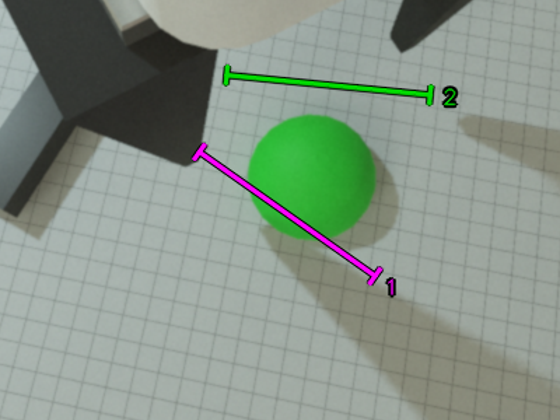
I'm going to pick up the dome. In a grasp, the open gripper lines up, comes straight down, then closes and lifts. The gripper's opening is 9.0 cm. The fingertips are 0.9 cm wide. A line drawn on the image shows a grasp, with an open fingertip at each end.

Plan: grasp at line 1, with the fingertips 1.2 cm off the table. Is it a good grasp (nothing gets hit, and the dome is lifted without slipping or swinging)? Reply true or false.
false
